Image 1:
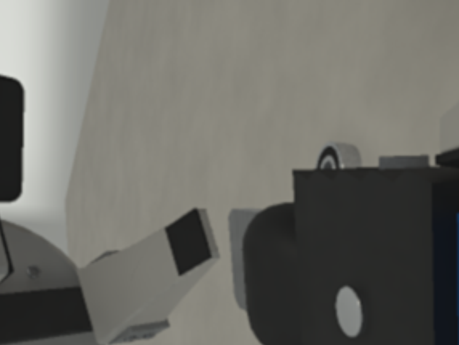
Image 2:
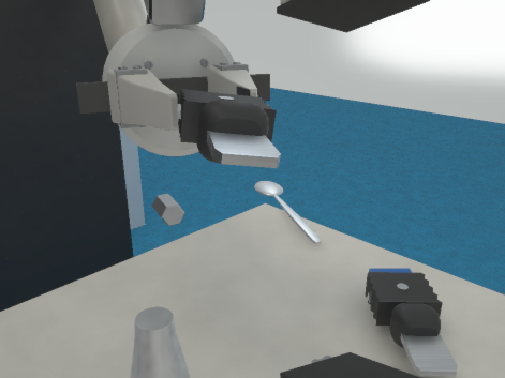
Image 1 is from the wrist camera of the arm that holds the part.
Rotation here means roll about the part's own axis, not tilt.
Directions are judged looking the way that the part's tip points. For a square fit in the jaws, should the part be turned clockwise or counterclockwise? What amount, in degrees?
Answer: Clockwise, 8°
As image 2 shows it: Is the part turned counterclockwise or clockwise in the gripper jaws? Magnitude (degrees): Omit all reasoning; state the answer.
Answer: Clockwise, 8°
